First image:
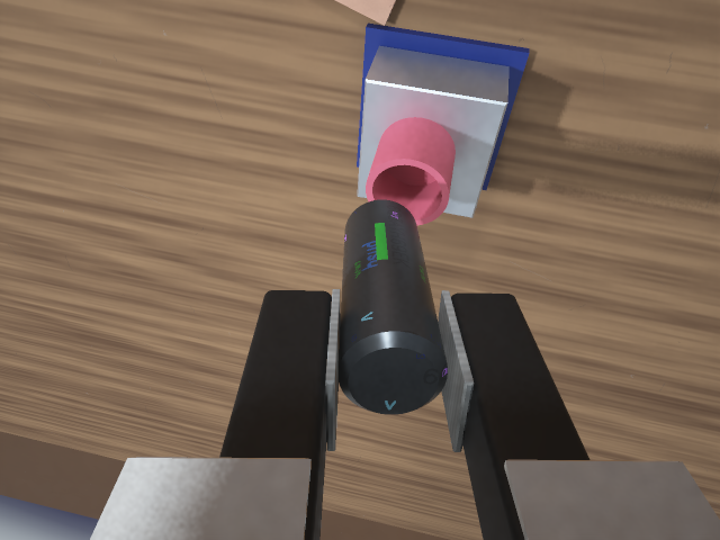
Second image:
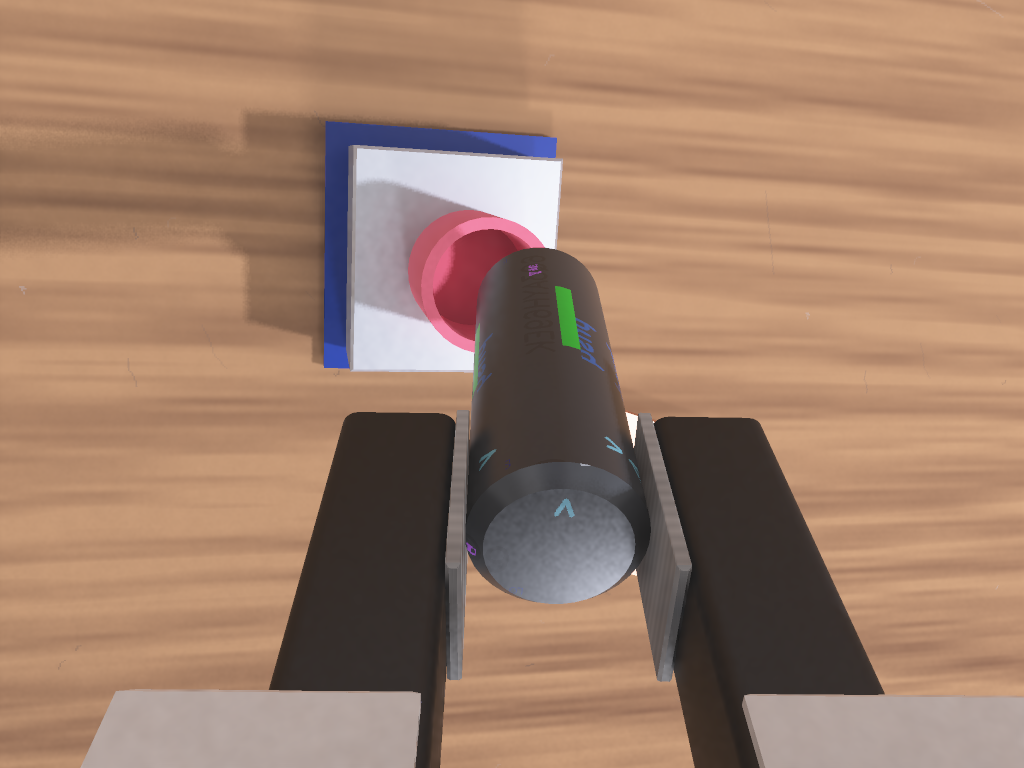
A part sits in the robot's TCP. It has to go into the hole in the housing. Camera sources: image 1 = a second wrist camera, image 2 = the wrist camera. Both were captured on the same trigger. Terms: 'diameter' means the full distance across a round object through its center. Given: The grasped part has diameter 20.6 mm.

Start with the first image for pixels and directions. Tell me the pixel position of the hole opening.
(406, 194)
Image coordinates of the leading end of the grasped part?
(380, 230)
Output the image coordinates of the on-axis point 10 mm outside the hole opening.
(401, 215)
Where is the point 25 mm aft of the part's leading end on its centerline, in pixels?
(384, 276)
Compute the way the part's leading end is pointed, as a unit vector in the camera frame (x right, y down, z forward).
[-0.01, -0.52, 0.85]
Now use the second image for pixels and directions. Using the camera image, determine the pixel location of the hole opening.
(489, 286)
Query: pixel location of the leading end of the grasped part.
(537, 299)
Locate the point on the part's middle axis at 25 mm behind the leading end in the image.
(544, 374)
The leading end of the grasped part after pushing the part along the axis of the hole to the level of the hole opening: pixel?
(514, 285)
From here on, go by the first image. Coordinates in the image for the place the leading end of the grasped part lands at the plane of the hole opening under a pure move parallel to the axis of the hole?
(390, 192)
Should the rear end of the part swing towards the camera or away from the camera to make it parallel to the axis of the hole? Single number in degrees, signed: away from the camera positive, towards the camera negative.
18
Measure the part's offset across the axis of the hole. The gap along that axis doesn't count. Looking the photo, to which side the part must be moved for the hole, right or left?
Right
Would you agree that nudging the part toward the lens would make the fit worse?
No
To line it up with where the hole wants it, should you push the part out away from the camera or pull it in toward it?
Pull in
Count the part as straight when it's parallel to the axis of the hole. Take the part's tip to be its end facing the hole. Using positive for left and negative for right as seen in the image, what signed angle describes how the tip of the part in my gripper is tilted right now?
9°
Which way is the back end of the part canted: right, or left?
It's canted right.
